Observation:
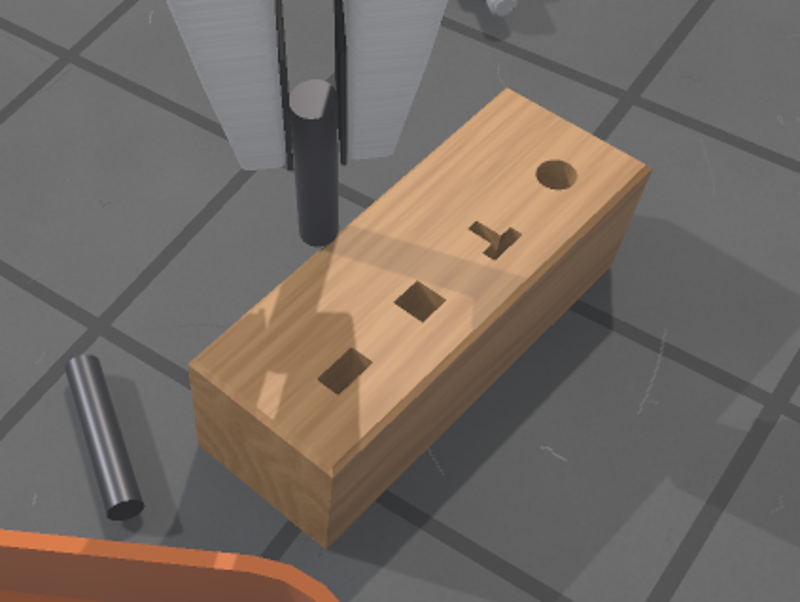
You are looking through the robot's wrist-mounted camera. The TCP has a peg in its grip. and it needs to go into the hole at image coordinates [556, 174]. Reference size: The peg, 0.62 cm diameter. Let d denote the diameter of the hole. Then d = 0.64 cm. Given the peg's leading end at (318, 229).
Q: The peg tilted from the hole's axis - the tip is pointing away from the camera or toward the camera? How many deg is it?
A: away, 9°
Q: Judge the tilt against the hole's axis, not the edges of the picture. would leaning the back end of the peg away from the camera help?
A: yes
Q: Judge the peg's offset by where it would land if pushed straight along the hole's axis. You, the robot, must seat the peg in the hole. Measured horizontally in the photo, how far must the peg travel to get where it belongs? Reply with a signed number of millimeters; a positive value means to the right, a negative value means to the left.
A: +34.5 mm
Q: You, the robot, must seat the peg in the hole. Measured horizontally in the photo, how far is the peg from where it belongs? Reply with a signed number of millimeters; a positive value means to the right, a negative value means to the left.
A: -34.5 mm
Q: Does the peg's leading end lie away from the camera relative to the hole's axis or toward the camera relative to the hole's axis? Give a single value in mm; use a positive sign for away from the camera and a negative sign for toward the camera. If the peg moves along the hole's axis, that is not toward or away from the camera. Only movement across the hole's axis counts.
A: -18.6
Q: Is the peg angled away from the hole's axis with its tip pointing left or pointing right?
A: right
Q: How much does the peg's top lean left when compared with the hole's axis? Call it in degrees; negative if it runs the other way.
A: 2
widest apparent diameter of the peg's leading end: 40 px
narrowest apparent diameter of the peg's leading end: 34 px
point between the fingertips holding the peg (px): (314, 133)
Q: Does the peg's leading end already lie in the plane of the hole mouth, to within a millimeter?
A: yes
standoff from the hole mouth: 0.6 mm
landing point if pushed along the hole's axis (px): (318, 232)
